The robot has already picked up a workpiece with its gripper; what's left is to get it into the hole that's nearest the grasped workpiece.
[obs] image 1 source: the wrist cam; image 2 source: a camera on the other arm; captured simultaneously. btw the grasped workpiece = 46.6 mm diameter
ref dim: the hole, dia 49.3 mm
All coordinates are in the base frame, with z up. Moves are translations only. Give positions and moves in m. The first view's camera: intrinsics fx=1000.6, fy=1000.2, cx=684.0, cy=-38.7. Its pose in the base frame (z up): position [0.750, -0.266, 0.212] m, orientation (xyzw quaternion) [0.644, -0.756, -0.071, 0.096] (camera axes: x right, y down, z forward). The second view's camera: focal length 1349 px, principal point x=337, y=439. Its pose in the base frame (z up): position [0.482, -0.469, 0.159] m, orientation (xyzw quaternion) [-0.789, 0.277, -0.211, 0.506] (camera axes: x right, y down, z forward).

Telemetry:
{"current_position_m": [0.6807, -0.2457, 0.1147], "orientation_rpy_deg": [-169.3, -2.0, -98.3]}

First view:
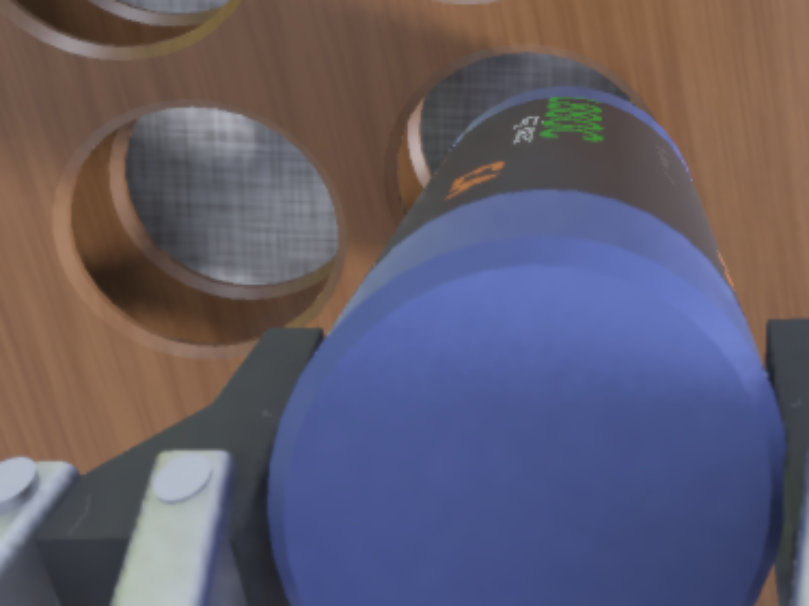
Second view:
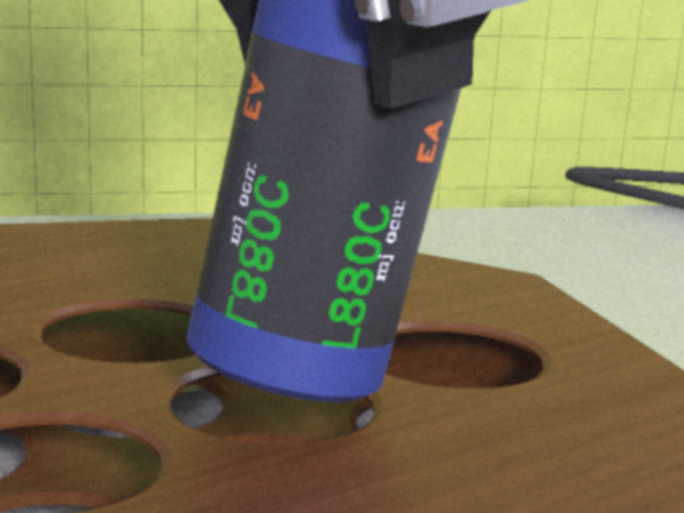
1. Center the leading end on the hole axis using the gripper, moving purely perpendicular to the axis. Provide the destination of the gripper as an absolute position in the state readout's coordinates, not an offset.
[0.6836, -0.2386, 0.1147]
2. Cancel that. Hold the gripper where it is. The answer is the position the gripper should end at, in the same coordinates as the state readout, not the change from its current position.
[0.6807, -0.2457, 0.1147]
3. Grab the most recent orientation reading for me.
[-169.3, -2.0, -98.3]
